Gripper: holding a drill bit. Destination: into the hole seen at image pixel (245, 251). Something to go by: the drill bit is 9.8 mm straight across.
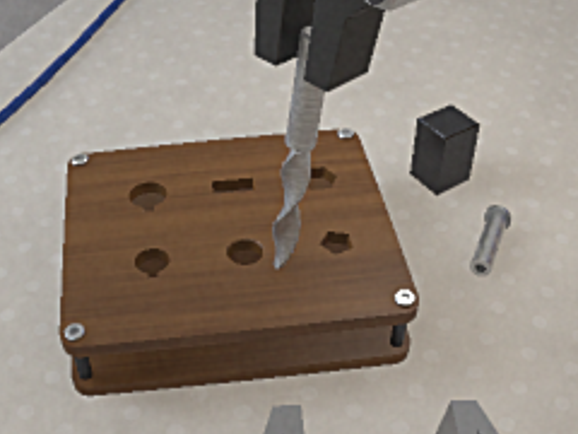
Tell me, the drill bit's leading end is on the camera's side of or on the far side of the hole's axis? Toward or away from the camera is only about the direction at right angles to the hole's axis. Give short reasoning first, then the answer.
Lower end at [280, 260], hole at [245, 251]
Gap along the axis ≈ 1.6 mm
Pushed straight in, it lands at [280, 263]
Its miss has a component of 12.2 px towards the camera
Scale that way ≈ 1.97 px/mm
Offset = 12.2 / 1.97 = 6.2 mm
=> camera's side

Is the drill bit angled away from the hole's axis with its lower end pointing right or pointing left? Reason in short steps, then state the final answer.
Lower end at [280, 260]
50 mm back along its center line: [300, 142]
If it were straight, that would be at [282, 146]
The difference has a component of 18.6 px right
At about 3.19 px/mm, that's 18.6 / 3.19 = 5.8 mm
Its rear end leans asin(5.8 / 50) = 7° that way, so its lower end points left
=> left
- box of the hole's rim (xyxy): [227, 239, 263, 263]
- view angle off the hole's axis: 46 degrees
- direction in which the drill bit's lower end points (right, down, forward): [-0.04, 0.71, 0.71]
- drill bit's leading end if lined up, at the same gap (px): [245, 248]
